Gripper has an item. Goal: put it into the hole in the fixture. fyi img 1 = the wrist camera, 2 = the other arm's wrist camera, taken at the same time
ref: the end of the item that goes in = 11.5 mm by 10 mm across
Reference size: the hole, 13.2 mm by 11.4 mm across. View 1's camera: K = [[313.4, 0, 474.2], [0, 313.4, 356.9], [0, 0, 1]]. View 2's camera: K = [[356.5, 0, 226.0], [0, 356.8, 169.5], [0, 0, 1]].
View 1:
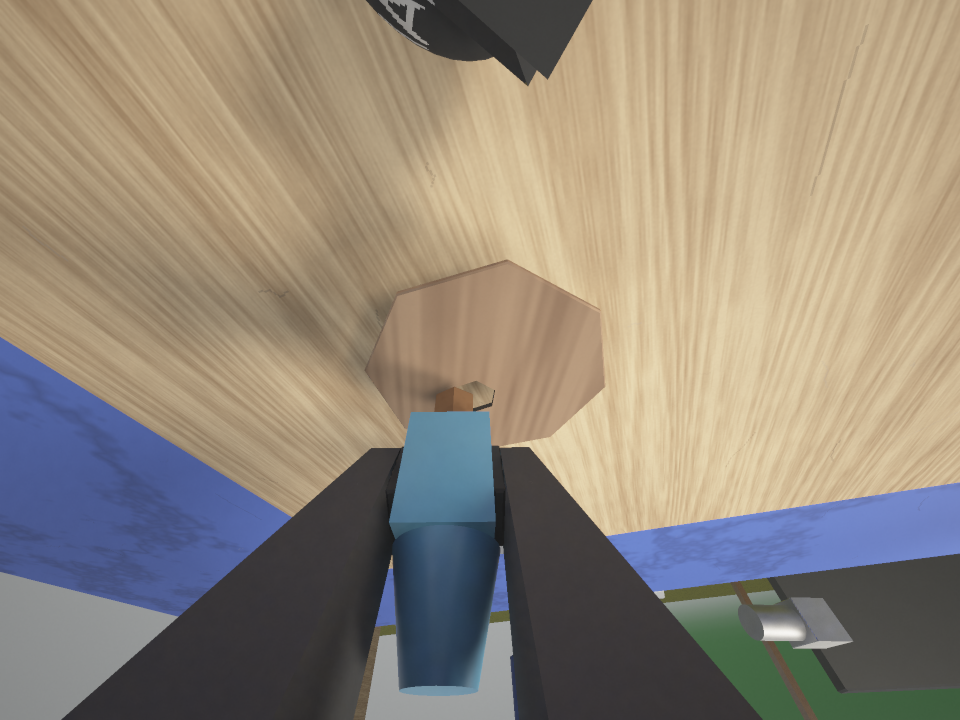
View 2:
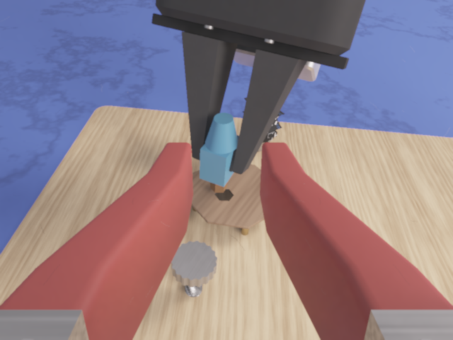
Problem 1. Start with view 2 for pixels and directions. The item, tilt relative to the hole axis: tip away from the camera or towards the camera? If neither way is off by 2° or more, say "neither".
neither
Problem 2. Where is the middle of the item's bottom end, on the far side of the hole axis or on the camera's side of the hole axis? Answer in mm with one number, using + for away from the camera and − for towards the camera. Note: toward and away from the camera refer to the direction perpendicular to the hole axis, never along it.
3.4
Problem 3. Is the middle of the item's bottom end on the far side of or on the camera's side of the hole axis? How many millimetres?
Far side, 3.4 mm
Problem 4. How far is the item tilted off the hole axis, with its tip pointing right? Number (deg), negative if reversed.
0.0
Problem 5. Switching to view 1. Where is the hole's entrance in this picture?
(473, 397)
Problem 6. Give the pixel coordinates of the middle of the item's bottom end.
(455, 400)
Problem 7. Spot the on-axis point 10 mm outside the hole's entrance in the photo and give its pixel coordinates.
(474, 424)
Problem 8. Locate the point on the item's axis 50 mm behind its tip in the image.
(441, 638)
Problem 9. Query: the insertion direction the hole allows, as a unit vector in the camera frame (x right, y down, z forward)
[-0.01, -0.63, 0.78]
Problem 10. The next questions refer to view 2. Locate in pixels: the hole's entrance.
(224, 194)
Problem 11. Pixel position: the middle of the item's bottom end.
(218, 187)
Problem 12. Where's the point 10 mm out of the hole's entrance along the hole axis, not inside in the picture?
(225, 183)
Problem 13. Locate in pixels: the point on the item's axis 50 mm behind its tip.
(223, 126)
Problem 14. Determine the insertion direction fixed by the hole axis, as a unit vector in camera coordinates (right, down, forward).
[-0.07, 0.75, 0.65]
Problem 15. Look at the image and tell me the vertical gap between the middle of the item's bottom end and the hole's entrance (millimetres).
2.8 mm
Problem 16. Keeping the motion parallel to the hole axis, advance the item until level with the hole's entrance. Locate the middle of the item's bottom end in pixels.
(218, 190)
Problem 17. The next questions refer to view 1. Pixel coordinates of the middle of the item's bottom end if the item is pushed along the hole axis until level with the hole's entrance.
(455, 393)
